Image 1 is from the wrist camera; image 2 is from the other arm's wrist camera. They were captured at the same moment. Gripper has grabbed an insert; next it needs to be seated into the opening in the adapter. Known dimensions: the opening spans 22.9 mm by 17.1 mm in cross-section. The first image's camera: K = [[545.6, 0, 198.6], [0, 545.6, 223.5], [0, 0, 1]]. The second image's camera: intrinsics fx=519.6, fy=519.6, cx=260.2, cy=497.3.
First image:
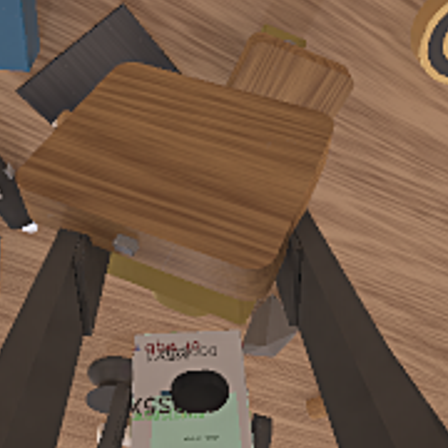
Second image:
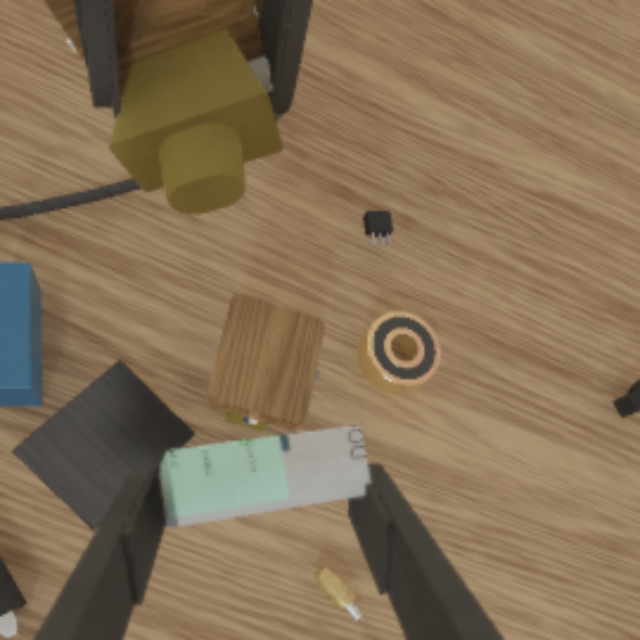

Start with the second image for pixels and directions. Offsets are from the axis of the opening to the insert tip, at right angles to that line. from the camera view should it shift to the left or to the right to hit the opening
to the right
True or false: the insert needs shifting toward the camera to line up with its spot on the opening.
False
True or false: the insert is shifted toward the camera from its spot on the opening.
True
